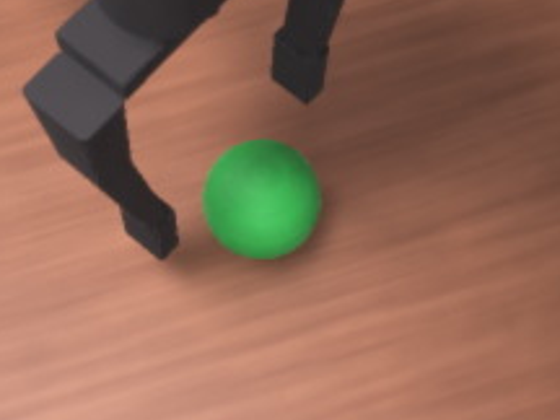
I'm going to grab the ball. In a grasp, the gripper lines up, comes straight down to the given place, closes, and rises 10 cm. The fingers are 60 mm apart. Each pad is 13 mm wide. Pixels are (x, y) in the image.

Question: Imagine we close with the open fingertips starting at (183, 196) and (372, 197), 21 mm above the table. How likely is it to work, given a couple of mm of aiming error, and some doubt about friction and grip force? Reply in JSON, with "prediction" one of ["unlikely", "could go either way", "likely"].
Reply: {"prediction": "likely"}
